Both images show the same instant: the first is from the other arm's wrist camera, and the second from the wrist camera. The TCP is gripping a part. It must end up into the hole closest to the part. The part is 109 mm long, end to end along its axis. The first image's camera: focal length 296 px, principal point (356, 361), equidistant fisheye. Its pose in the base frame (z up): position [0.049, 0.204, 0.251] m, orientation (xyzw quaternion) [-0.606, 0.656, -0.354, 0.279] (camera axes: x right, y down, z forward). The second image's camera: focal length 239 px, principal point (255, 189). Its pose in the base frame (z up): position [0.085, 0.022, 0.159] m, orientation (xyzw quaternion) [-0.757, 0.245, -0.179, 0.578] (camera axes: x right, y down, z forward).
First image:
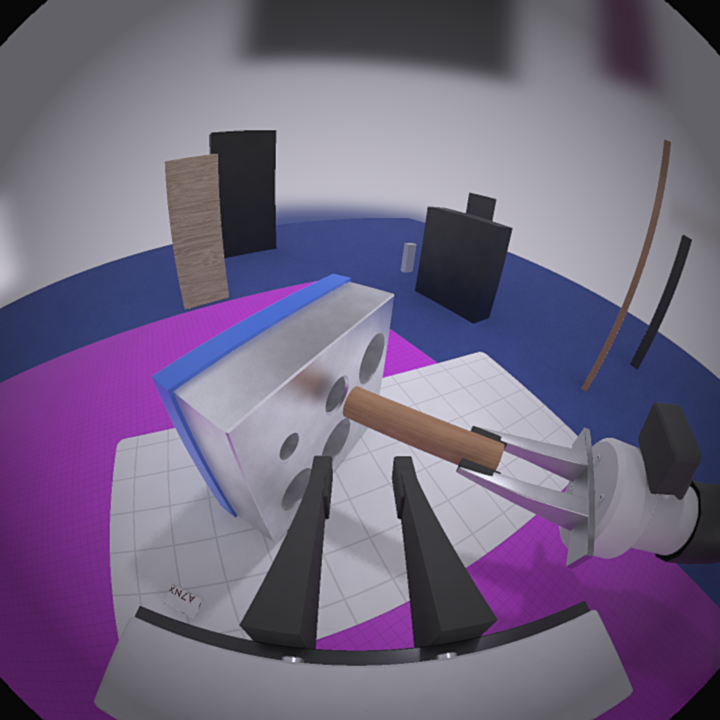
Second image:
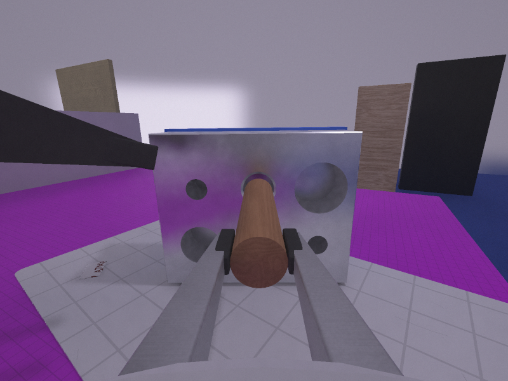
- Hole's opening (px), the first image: (337, 395)
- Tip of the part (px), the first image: (351, 401)
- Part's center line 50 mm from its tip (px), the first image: (415, 428)
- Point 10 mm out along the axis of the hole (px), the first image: (349, 401)
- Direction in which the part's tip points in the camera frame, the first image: [-0.87, -0.33, 0.37]
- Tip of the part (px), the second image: (258, 192)
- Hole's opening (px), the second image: (258, 189)
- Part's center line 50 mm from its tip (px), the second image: (258, 212)
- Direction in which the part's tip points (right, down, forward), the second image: [0.01, -0.26, 0.97]
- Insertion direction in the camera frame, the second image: [0.01, -0.27, 0.96]
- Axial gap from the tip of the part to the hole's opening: 11.6 mm
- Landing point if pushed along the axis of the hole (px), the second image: (258, 188)
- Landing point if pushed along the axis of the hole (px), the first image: (337, 395)
